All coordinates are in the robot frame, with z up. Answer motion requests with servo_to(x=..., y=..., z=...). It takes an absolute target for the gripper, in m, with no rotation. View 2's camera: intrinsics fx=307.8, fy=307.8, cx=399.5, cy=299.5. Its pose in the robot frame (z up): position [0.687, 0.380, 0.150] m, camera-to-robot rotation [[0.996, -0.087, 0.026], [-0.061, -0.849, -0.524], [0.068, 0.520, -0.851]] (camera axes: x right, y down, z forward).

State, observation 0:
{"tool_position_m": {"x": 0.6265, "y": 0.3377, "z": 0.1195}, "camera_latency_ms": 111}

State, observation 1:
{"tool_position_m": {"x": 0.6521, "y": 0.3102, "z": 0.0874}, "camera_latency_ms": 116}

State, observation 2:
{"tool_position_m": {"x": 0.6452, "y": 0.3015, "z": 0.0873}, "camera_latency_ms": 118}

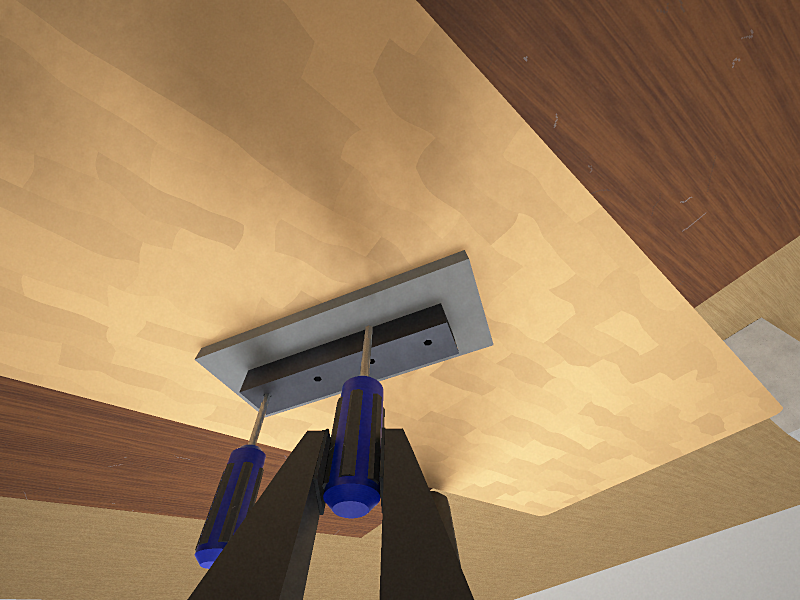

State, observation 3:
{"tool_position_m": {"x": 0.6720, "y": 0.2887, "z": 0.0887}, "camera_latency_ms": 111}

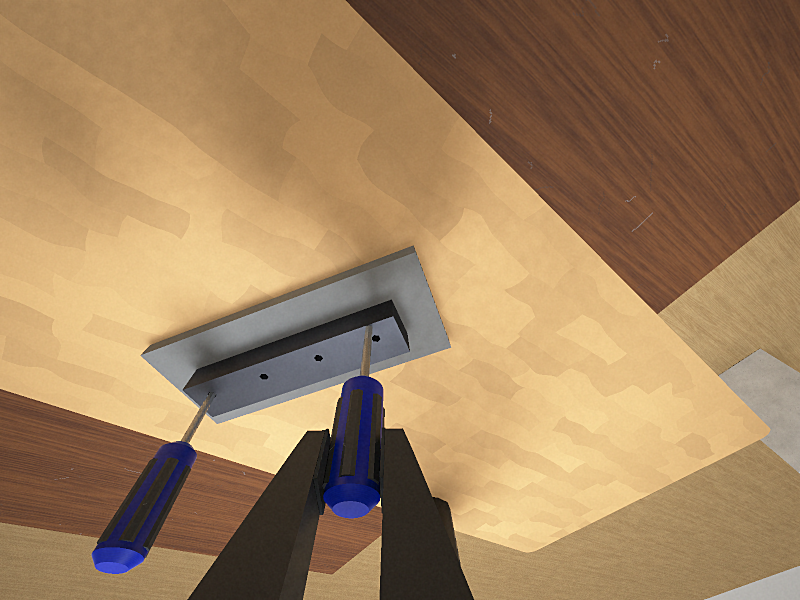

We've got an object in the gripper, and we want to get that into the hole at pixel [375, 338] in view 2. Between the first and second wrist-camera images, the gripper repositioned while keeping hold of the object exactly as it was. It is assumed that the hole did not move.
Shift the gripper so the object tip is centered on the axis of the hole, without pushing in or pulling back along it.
servo_to(x=0.6745, y=0.2806, z=0.0887)
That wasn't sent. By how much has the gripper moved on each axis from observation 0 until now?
{"x": 0.0455, "y": -0.0490, "z": -0.0308}
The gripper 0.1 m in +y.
servo_to(x=0.6720, y=0.3887, z=0.0887)
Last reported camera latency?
111 ms
